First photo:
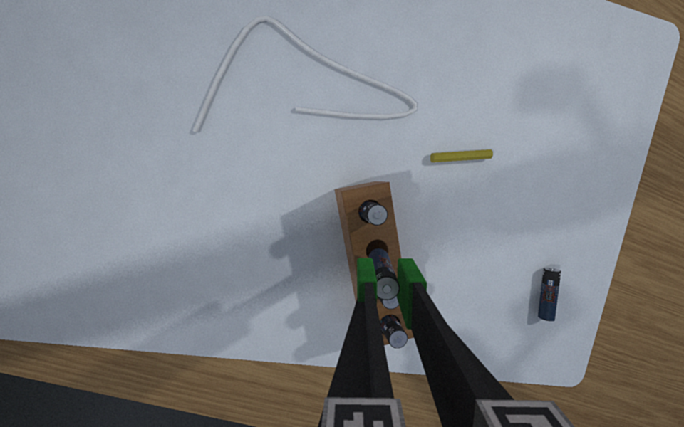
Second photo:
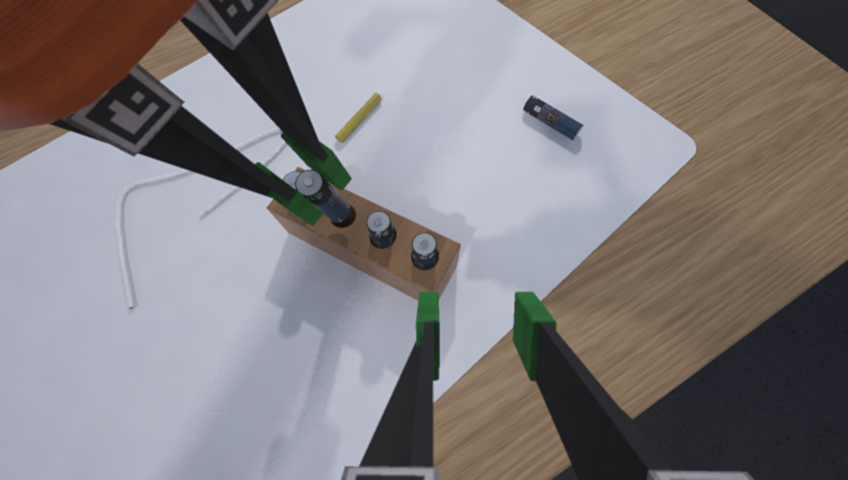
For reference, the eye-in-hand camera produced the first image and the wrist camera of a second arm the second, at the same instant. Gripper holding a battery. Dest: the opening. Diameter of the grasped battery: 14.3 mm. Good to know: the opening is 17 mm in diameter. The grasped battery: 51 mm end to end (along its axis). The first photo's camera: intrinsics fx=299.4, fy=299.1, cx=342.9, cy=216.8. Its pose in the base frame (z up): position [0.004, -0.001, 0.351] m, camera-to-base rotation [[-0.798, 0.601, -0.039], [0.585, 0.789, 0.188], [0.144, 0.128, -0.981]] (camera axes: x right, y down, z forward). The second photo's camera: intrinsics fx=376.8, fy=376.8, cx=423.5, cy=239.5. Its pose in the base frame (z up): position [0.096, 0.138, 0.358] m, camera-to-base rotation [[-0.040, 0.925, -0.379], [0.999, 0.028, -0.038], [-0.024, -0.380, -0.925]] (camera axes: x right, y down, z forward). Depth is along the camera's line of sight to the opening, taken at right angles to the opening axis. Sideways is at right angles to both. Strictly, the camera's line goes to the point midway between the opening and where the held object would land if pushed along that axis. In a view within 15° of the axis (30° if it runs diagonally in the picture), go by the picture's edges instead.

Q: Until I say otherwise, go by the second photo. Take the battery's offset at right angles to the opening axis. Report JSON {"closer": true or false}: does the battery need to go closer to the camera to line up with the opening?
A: {"closer": false}
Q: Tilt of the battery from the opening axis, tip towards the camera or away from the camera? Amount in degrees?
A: 8 degrees away
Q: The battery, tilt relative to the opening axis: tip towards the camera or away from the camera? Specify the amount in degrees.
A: 8 degrees away
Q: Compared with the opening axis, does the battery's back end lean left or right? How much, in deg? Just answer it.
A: 7 degrees left
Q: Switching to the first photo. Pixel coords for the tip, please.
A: [378, 257]
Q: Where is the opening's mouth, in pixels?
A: [377, 251]
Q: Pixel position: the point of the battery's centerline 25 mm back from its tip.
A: [382, 271]
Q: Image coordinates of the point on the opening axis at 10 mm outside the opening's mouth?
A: [380, 254]
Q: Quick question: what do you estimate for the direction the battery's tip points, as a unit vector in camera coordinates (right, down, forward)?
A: [0.03, -0.20, 0.98]
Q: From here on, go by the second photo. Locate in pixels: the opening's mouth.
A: [342, 215]
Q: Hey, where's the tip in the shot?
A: [338, 211]
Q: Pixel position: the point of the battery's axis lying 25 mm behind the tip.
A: [325, 198]
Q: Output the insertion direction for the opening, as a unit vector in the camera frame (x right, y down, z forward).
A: [0.02, 0.38, 0.92]
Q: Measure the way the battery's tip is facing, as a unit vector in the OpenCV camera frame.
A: [0.07, 0.21, 0.98]
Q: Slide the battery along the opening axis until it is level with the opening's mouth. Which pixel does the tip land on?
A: [343, 219]
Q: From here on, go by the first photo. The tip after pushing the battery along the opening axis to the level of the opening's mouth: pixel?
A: [374, 253]
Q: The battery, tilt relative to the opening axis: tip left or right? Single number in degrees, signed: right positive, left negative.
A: 10
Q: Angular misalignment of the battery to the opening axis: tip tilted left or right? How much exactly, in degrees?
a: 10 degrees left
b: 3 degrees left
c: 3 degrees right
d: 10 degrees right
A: d
